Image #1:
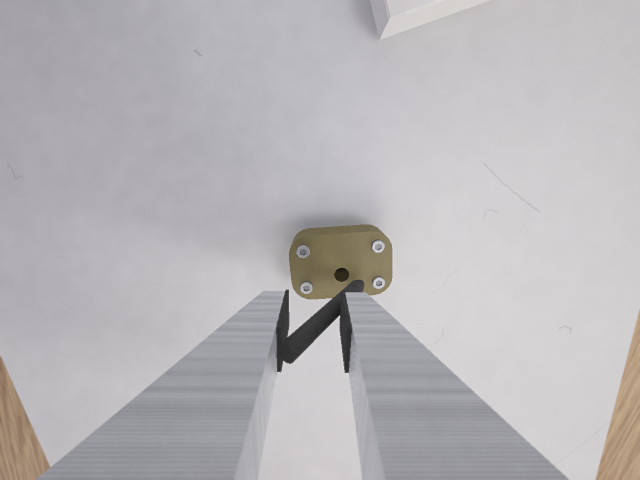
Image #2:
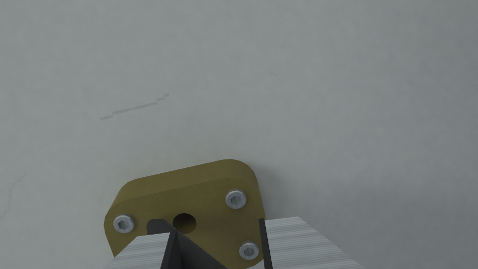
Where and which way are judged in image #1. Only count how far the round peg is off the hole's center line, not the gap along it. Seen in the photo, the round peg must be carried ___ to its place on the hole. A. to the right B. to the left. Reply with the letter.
B
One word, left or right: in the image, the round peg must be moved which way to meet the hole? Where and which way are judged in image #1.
left
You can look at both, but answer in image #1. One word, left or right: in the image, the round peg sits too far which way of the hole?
right
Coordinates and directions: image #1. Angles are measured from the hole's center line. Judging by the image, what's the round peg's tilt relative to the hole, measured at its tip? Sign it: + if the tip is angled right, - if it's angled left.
32°
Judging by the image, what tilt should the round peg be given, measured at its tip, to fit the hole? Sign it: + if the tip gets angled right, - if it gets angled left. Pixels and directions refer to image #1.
-32°
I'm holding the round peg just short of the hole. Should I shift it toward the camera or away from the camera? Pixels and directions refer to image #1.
I should shift it toward the camera.
